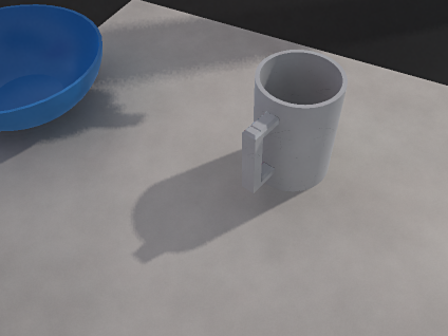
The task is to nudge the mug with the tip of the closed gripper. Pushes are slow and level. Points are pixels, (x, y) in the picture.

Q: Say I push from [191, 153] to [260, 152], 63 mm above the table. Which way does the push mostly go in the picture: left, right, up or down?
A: right

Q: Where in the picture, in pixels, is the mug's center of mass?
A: [289, 132]

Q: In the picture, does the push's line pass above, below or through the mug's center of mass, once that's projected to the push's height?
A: Below it

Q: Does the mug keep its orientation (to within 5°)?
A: No.
